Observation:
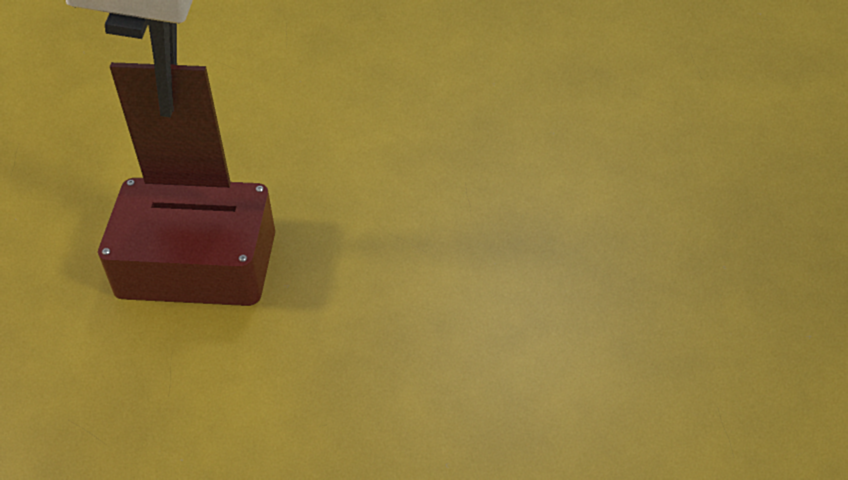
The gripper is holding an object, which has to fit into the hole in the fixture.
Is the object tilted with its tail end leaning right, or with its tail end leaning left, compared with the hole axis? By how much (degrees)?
0°
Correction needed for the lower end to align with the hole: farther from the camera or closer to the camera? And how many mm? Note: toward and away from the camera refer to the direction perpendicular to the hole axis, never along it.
0 mm
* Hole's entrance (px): (193, 206)
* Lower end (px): (187, 183)
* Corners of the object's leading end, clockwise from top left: (146, 179), (230, 183), (229, 188), (144, 184)
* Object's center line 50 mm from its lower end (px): (171, 120)
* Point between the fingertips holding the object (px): (169, 107)
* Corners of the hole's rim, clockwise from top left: (152, 201), (236, 205), (234, 211), (150, 207)
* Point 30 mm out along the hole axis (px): (184, 171)
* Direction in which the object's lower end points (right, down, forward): [0.00, 0.66, 0.75]
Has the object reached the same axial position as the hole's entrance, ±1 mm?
No
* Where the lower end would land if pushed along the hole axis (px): (193, 206)
